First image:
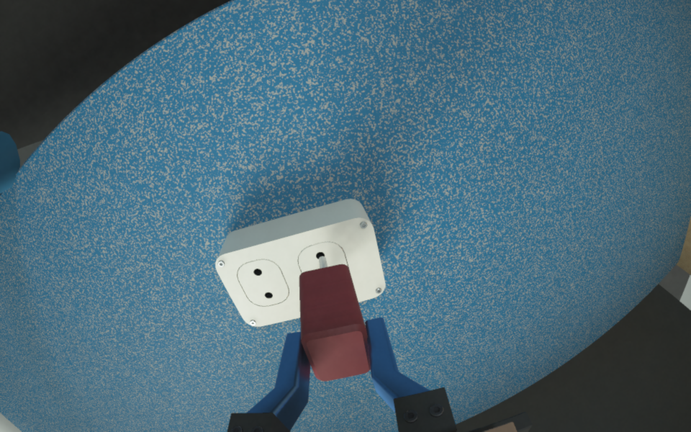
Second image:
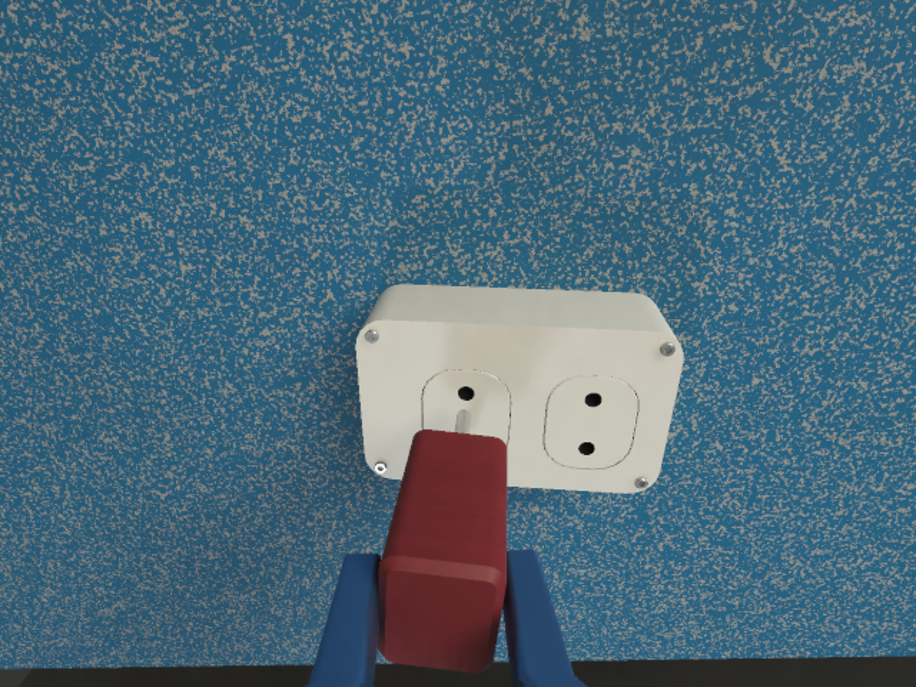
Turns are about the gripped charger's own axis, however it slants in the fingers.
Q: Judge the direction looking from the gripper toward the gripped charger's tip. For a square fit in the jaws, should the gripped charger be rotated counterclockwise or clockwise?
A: counterclockwise
